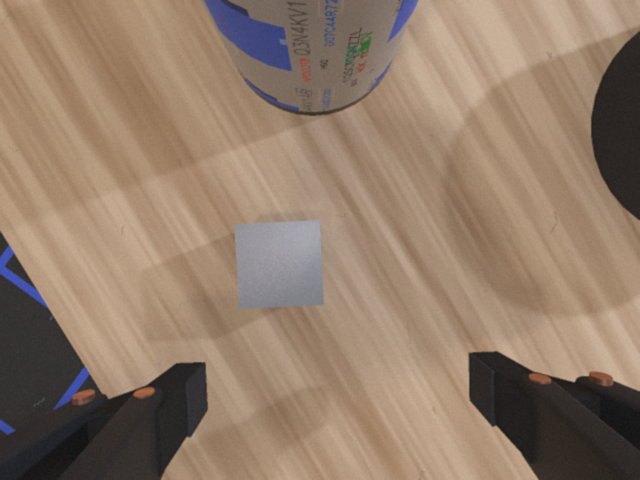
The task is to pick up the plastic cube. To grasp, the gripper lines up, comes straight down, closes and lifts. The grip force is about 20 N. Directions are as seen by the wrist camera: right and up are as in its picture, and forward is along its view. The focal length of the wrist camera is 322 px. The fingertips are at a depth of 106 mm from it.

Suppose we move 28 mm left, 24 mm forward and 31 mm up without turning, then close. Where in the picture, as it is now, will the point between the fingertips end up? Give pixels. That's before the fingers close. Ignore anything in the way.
(264, 277)

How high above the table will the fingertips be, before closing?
13 mm

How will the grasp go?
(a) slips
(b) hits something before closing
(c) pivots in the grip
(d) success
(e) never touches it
d

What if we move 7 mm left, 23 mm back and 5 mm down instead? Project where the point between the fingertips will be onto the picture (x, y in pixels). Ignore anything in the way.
(316, 440)

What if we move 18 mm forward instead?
(335, 360)
